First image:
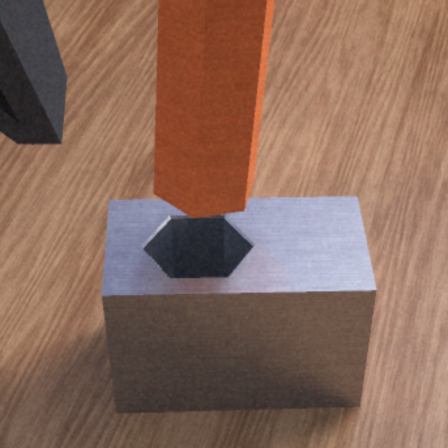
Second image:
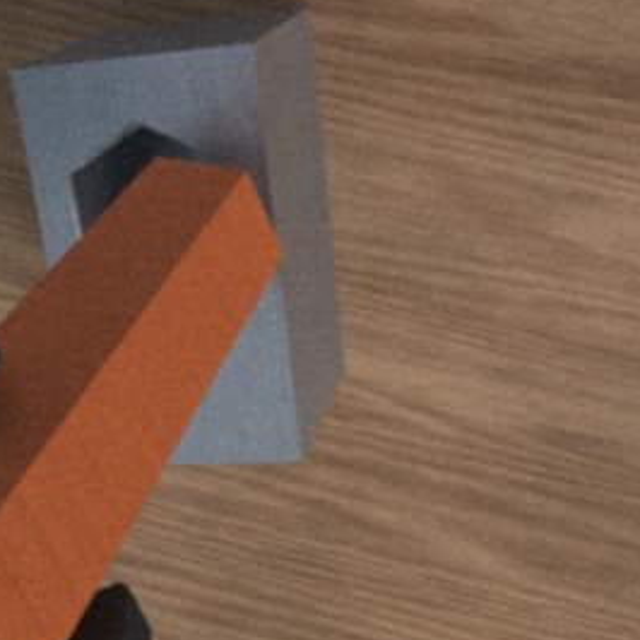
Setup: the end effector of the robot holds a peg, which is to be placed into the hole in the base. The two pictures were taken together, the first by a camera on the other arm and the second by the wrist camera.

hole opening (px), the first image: (198, 245)
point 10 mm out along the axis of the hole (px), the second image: (129, 230)
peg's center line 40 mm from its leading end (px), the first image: (214, 44)
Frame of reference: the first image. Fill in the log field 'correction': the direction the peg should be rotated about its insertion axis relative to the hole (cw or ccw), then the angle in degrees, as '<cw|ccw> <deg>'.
cw 16
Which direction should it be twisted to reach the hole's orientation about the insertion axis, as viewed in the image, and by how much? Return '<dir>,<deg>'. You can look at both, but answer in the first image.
clockwise,16
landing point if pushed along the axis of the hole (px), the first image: (205, 220)
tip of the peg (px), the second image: (196, 239)
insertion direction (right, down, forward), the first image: [-0.03, 0.68, 0.73]
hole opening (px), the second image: (148, 213)
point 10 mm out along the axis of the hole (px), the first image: (197, 214)
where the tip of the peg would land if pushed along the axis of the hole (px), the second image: (213, 221)
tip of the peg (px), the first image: (204, 187)
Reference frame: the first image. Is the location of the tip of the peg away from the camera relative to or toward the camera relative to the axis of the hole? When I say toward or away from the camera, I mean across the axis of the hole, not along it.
away
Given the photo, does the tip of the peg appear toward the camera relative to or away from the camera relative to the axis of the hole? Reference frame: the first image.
away
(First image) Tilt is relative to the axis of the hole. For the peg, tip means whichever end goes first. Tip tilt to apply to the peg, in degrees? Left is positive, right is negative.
-4°
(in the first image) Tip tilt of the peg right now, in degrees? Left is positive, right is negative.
+4°
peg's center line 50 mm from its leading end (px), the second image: (90, 384)
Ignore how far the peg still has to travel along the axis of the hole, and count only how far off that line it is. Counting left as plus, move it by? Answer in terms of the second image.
10.9 mm
